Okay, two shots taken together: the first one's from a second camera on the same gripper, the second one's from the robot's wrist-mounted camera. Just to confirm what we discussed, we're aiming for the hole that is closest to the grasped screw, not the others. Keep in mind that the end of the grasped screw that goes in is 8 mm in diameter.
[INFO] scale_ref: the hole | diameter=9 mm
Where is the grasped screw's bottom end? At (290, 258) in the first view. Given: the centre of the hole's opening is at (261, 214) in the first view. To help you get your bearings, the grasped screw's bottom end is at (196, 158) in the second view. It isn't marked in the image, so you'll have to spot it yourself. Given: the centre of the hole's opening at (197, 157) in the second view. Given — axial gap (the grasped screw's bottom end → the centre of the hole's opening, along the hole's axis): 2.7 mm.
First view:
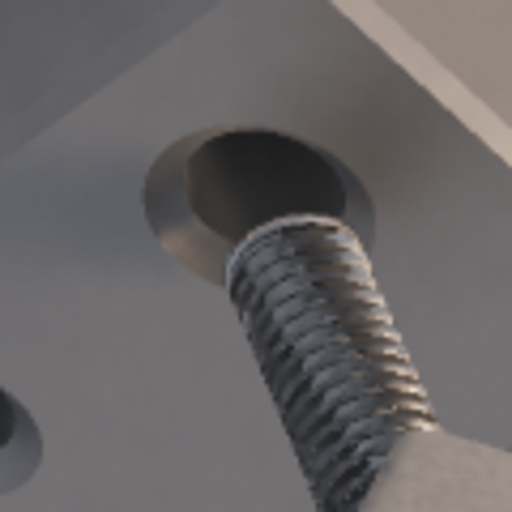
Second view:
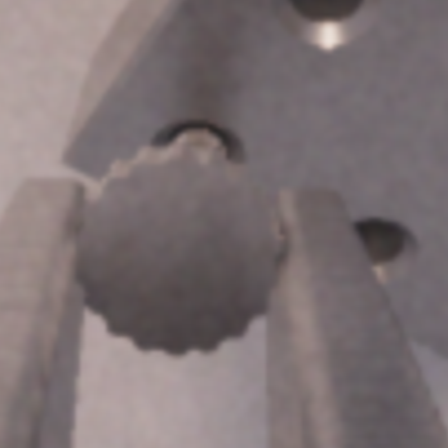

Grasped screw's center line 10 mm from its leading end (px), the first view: (348, 395)
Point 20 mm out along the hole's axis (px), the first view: (216, 472)

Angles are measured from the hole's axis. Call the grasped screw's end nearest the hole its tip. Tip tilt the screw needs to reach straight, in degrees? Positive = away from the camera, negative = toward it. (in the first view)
+4°

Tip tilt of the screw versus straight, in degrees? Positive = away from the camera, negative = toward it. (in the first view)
-4°

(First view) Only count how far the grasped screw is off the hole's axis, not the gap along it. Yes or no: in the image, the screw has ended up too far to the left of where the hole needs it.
No

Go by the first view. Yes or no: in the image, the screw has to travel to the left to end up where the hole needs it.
Yes
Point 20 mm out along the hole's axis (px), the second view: (182, 264)
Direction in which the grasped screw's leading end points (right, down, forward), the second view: [0.01, -0.36, 0.93]

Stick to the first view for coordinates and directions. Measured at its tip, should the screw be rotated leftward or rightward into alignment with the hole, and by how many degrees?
Rightward, 25°

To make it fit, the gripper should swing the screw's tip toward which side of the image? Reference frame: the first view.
Right
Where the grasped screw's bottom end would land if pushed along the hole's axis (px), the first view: (295, 226)
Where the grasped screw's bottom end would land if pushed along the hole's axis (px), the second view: (198, 145)
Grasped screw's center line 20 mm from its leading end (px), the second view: (187, 201)

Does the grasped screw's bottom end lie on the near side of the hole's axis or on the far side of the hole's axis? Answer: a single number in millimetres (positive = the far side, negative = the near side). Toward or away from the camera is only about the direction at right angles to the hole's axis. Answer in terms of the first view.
0.3
